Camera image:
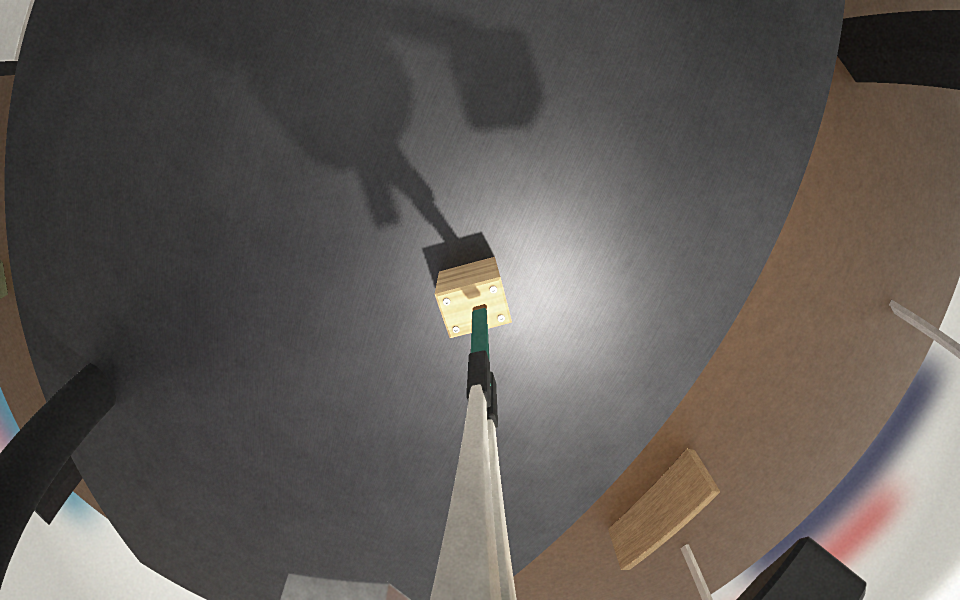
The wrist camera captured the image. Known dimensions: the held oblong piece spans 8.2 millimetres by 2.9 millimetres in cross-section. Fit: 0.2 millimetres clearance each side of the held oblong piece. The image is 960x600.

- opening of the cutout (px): [479, 308]
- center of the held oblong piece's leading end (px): [479, 311]
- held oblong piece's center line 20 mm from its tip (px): [479, 329]
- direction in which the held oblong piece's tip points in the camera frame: [-0.01, -0.41, 0.91]
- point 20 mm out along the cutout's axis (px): [481, 324]
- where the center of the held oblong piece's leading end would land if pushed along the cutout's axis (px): [478, 303]
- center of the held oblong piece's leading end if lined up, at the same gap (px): [480, 316]
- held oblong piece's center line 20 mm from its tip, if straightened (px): [481, 329]
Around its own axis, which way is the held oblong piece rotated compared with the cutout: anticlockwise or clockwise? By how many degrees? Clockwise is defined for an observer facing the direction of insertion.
0 degrees
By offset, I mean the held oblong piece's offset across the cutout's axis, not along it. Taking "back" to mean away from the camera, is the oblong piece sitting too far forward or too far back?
too far forward
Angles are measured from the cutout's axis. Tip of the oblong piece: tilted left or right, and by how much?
Right by 2°
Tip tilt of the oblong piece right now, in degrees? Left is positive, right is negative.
-2°
